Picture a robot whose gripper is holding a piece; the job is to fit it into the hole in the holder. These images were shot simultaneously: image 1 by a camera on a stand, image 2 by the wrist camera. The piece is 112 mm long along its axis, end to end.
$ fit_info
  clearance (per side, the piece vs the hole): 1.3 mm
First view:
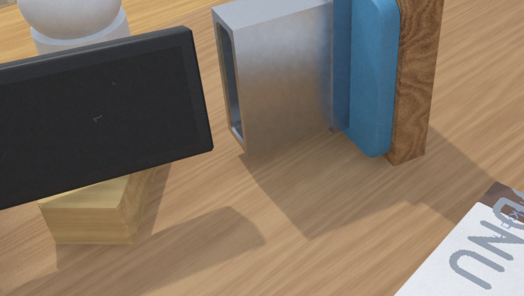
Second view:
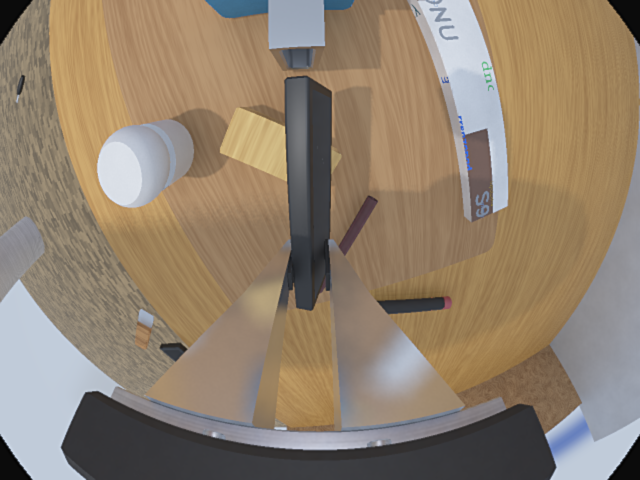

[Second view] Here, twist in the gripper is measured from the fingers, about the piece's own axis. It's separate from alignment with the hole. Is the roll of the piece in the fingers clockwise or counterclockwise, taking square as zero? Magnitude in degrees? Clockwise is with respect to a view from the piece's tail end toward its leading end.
14° counterclockwise
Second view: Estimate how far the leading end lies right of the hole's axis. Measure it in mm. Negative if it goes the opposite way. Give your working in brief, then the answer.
Leading end at (312, 84), hole at (298, 60)
Gap along the axis ≈ 13.2 mm
Pushed straight in, it lands at (311, 57)
Its miss has a component of 12.9 px right
Scale that way ≈ 2.19 px/mm
Offset = 12.9 / 2.19 = 5.9 mm
=> 5.9
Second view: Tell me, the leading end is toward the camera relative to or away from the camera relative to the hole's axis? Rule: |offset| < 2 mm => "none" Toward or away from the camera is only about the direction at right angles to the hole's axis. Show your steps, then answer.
The second view: leading end at (312, 84), hole at (298, 60)
The first view: leading end at (200, 88), hole at (230, 85)
Let g be the gap along the axis, d the offset away from the second view's camera, and s the offset to the right in the second view
s ≈ 5.9 mm
In the second view it looks 11.5 mm out along the axis: 0.98 g + 0.21 d - 0.01 s = 11.5
In the first view it looks -2.1 mm across the axis (down is positive): 0.83 d + 0.56 s = -2.1
Solving: g = 13.2 mm, d = -6.5 mm
=> toward
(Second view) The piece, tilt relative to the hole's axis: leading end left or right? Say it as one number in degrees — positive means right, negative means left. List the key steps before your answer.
Leading end at (312, 84)
50 mm back along its center line: (313, 187)
If it were straight, that would be at (315, 185)
The difference has a component of 2.4 px left
At about 2.01 px/mm, that's 2.4 / 2.01 = 1.2 mm
Its tail end leans asin(1.2 / 50) = 1° that way, so its leading end points right
=> 1
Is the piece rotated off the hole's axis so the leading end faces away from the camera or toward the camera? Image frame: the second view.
away
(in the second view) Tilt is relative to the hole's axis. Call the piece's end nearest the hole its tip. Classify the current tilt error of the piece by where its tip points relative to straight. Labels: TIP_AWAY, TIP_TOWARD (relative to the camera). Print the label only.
TIP_AWAY
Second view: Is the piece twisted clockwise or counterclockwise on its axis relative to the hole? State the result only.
counterclockwise
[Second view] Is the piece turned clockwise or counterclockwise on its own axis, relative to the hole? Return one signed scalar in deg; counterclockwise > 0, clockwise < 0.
17
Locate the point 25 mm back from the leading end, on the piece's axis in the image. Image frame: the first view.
(130, 106)
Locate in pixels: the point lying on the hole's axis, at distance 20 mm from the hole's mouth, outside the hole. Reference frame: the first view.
(179, 101)
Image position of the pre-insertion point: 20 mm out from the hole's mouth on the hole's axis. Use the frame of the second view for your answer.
(300, 99)
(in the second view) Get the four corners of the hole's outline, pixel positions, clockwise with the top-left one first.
(280, 50), (313, 48), (310, 68), (289, 69)
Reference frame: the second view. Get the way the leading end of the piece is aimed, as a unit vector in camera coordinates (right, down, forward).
[0.00, -0.88, -0.48]
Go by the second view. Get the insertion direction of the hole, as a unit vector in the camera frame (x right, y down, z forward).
[-0.02, -0.85, -0.53]
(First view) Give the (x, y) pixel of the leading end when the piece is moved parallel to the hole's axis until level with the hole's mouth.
(234, 78)
